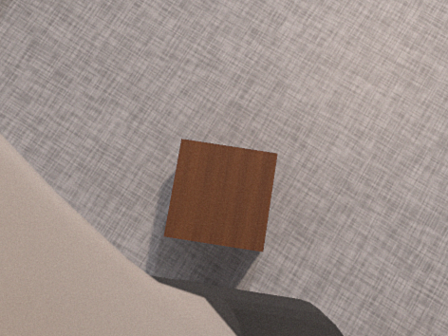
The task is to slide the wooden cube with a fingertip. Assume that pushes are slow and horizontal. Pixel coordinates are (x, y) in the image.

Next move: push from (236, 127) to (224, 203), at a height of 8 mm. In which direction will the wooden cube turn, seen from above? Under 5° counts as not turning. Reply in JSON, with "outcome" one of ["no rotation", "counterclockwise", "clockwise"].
{"outcome": "no rotation"}
